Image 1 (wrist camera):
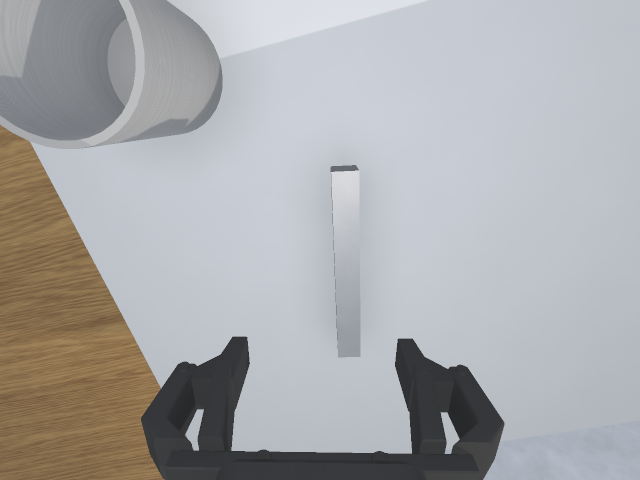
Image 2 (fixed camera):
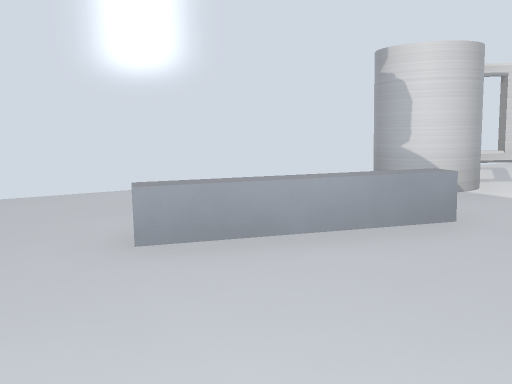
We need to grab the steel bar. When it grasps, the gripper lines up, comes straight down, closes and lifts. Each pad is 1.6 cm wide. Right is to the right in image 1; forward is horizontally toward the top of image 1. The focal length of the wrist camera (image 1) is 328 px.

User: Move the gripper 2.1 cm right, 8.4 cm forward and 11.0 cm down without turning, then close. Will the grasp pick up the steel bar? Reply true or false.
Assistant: false
